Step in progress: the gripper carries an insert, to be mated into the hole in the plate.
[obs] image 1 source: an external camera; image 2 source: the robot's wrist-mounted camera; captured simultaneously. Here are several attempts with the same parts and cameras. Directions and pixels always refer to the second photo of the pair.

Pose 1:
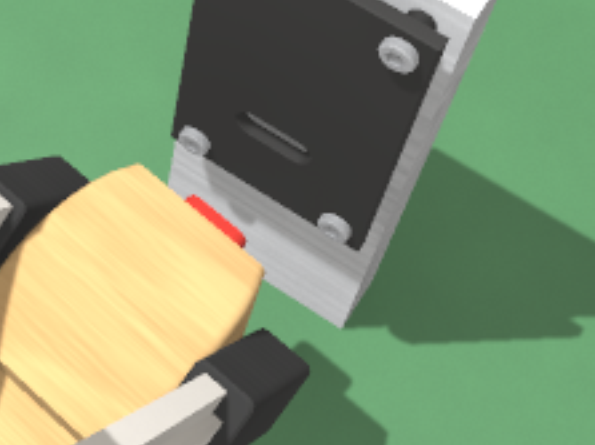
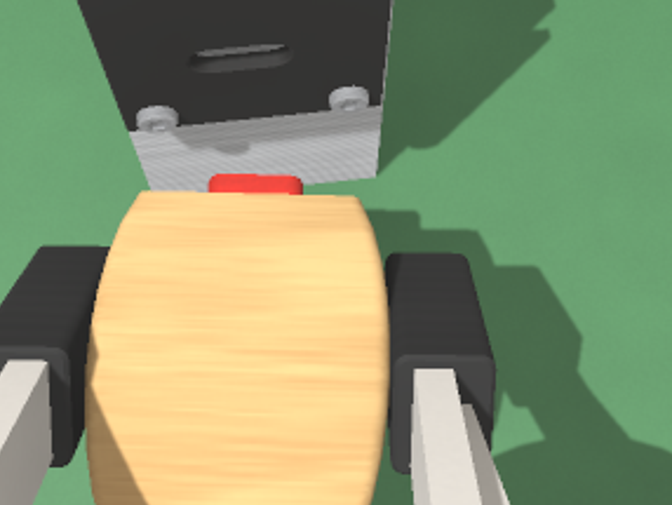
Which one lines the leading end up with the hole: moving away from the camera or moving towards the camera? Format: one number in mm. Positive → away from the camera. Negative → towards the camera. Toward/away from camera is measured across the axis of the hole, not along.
+1
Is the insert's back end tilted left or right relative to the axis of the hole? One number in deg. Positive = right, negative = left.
-8
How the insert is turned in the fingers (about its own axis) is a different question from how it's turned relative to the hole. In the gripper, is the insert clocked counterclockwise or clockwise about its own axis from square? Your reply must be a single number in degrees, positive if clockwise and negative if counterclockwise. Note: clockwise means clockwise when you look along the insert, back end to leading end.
+1
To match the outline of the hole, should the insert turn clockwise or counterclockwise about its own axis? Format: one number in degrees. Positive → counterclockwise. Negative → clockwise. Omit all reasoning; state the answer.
+1
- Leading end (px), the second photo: (256, 180)
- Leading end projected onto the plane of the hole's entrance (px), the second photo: (244, 56)
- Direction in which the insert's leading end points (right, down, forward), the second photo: [0.02, -0.90, 0.44]

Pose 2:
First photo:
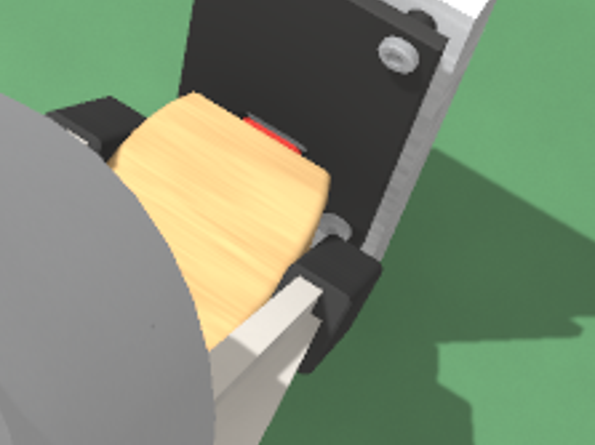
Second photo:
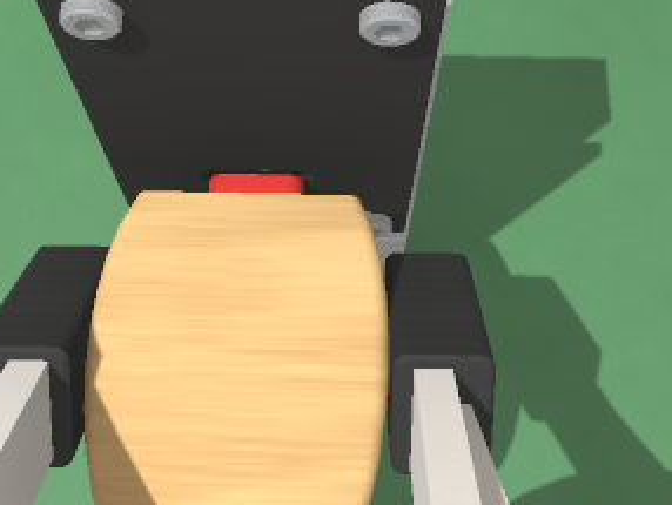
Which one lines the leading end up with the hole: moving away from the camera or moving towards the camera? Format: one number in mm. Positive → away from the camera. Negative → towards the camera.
0
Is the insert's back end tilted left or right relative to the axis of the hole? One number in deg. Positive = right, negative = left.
0
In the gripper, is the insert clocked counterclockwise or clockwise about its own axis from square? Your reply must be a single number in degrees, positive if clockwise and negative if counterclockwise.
0
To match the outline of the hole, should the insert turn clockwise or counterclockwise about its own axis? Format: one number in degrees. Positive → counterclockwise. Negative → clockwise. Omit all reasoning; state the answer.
0
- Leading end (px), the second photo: (257, 180)
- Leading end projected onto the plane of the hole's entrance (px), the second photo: (257, 179)
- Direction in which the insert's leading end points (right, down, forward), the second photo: [0.02, -0.90, 0.44]

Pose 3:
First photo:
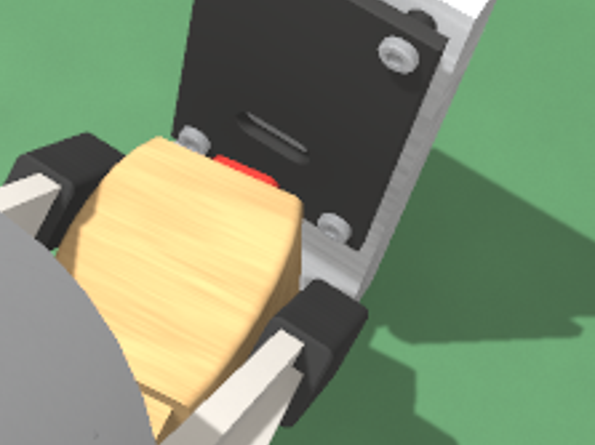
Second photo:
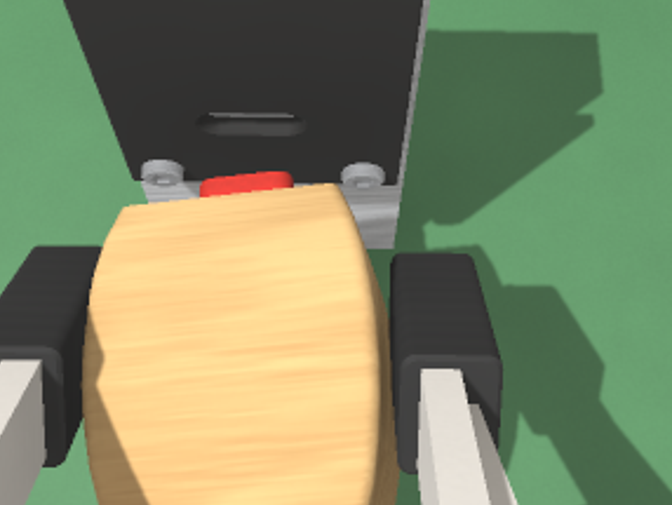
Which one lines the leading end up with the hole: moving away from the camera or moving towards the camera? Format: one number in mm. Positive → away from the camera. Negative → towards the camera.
-2
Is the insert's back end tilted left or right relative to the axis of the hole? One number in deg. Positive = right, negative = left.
+5
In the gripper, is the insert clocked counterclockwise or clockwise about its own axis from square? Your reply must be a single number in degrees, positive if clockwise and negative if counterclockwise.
-8
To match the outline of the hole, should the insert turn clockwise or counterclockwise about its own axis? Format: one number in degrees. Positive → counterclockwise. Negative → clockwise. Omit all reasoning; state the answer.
-8
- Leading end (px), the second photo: (246, 180)
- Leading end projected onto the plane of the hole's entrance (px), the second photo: (249, 129)
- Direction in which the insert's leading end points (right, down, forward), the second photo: [-0.07, -0.90, 0.44]

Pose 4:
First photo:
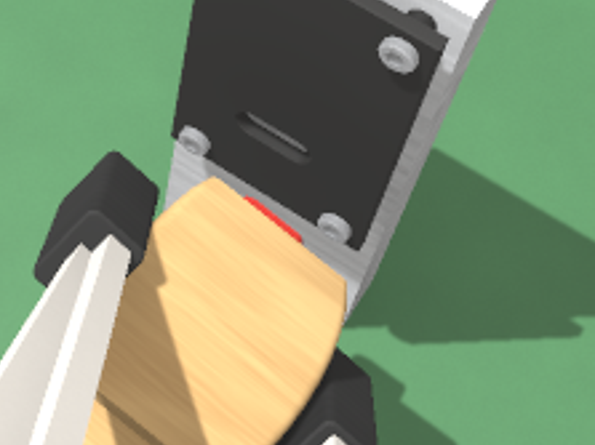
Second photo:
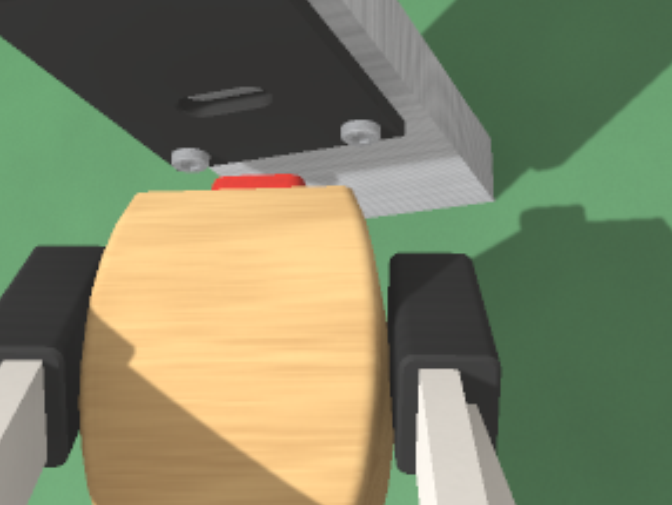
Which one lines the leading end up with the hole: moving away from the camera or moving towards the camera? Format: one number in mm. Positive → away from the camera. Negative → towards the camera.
+8
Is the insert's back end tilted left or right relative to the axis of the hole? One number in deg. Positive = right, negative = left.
0
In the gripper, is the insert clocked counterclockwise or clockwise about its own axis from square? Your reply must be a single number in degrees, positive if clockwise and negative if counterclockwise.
-6
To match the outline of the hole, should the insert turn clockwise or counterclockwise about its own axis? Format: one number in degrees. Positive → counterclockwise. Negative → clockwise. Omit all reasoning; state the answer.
+17
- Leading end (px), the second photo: (259, 181)
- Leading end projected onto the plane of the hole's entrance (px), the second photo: (264, 79)
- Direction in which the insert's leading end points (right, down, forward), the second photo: [0.01, -0.87, 0.49]

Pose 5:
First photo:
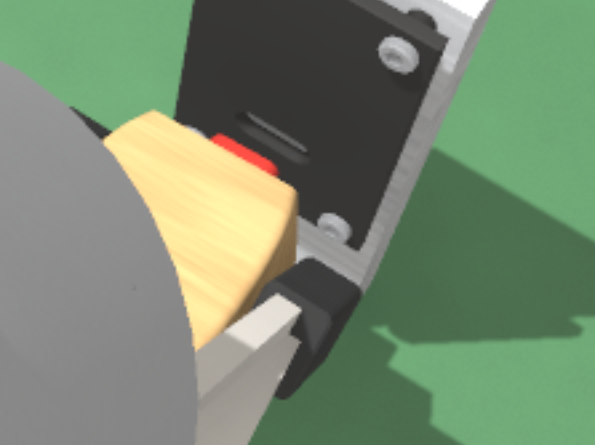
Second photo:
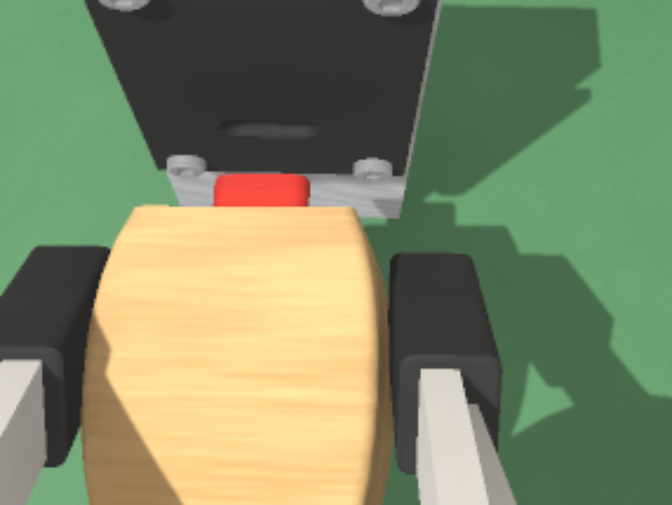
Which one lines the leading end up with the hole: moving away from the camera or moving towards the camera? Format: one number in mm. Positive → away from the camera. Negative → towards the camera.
+12
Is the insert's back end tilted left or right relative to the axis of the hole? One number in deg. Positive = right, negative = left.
0
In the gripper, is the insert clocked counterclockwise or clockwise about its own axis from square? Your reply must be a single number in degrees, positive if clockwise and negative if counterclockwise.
-7
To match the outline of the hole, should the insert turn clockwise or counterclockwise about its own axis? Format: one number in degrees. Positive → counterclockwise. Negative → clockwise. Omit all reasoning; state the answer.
-7
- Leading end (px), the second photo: (262, 178)
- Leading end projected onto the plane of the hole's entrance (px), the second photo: (266, 97)
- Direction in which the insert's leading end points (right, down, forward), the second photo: [0.03, -0.95, 0.32]
